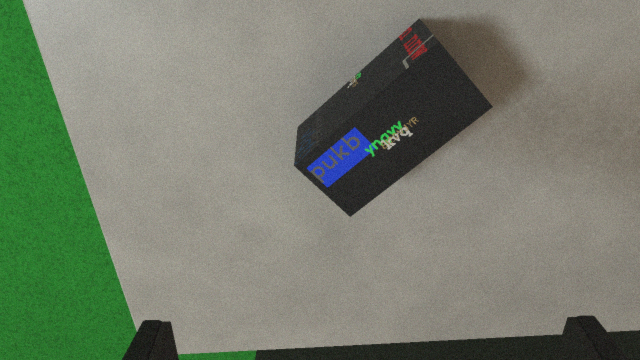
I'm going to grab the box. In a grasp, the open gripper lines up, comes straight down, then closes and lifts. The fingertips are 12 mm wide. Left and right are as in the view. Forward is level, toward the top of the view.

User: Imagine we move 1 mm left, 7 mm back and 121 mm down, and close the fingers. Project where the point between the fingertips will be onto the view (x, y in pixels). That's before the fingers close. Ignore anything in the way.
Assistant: (341, 139)

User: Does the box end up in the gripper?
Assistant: Yes.

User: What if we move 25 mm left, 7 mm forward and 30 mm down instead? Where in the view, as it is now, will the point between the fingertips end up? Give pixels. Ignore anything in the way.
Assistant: (267, 234)

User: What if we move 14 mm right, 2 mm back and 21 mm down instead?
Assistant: (414, 282)

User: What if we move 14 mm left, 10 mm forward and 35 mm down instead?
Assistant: (307, 215)
